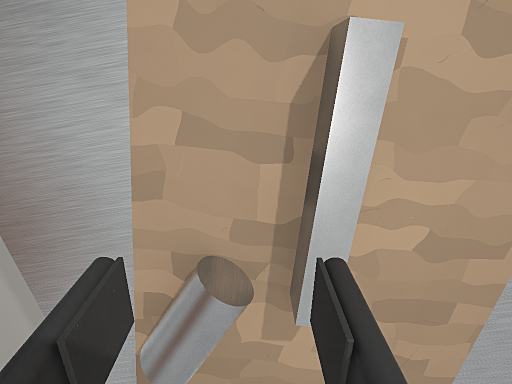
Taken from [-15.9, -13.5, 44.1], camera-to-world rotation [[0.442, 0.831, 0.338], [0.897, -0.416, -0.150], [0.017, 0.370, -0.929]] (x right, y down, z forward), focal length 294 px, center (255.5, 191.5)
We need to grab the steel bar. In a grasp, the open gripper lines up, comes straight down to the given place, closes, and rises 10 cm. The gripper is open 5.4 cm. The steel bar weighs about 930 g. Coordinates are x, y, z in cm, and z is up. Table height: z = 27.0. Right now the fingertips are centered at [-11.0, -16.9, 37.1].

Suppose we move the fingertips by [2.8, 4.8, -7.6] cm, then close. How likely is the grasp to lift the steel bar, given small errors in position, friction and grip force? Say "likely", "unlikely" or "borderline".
likely
